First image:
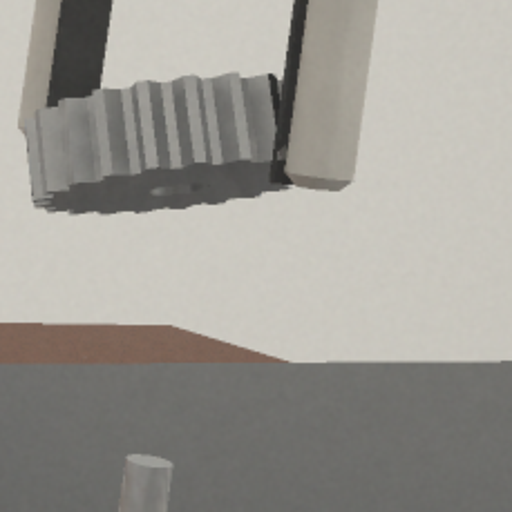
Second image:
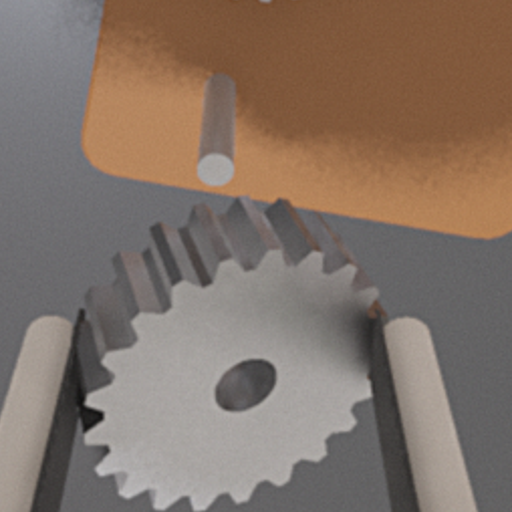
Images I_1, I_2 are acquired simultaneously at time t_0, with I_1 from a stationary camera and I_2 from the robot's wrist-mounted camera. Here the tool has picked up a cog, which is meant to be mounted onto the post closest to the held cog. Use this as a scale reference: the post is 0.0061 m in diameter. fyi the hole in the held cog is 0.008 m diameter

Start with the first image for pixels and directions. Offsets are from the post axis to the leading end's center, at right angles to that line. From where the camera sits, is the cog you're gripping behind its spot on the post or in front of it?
Behind

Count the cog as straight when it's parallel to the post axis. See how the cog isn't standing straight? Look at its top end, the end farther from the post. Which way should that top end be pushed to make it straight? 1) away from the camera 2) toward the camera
2

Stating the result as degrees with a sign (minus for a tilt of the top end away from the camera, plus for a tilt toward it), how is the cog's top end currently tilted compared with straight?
-12°

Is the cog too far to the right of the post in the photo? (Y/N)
N

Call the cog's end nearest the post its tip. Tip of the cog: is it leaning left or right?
Right.

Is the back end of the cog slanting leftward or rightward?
It slants leftward.

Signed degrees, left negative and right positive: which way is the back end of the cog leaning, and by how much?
-15°
